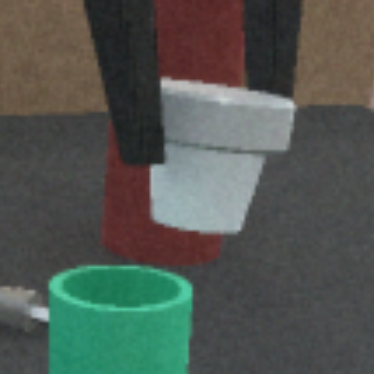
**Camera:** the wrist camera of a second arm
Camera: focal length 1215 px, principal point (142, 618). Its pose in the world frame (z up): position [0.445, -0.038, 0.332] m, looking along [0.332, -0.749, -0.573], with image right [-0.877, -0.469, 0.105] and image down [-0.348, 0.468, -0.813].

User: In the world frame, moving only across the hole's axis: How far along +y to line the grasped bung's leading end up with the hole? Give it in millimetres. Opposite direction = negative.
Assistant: +32.3
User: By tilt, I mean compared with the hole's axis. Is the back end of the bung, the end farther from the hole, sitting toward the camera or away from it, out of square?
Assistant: Away from it
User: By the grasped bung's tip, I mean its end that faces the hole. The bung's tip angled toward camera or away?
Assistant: toward
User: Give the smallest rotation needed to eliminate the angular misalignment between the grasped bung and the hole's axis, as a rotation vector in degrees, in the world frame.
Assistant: [-7, 2, 1]
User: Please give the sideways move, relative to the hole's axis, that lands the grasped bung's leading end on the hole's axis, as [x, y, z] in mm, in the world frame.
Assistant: [1.9, 32.3, -0.1]
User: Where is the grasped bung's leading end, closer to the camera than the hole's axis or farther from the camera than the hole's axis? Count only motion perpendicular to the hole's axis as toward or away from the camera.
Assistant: Farther
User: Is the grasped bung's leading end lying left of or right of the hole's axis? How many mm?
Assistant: 16.1 mm right
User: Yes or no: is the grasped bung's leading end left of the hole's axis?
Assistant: No
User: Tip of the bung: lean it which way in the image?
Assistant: Right
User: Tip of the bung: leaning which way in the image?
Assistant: Left
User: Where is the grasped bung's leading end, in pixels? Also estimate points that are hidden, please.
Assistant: (196, 223)
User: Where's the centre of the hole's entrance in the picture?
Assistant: (121, 286)
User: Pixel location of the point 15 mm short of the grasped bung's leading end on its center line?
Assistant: (205, 155)
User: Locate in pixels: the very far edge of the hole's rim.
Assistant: (123, 268)
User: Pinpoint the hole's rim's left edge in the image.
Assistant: (61, 283)
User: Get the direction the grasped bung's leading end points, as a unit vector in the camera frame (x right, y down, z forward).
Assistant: [-0.12, 0.88, 0.46]
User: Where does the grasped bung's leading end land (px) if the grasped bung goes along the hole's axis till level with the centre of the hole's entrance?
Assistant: (194, 252)
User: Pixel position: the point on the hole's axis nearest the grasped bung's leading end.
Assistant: (122, 255)
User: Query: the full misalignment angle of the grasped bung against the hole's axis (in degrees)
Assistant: 7
